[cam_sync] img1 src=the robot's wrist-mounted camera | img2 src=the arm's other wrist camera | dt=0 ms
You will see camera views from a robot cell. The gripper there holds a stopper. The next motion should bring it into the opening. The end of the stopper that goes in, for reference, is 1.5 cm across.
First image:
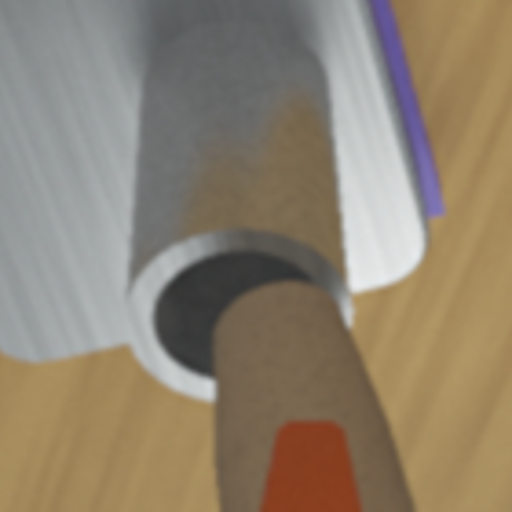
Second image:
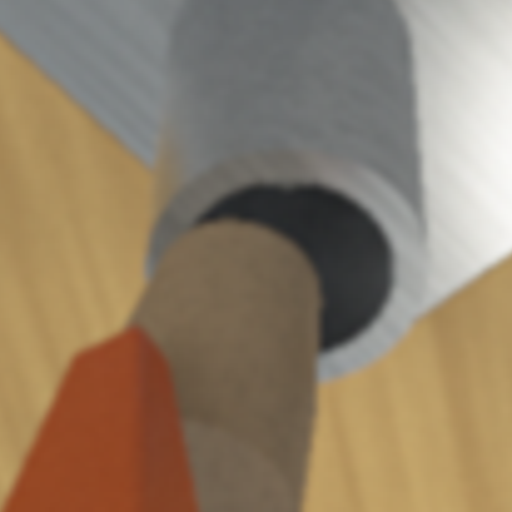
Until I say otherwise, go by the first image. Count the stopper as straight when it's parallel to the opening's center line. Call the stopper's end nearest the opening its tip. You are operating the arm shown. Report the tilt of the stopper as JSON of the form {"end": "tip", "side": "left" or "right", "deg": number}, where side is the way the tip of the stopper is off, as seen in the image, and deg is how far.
{"end": "tip", "side": "left", "deg": 7}
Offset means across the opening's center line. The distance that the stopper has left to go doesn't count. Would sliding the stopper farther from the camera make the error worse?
Yes
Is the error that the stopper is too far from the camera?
Yes
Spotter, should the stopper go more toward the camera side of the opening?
Yes
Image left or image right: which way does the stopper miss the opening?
Image right
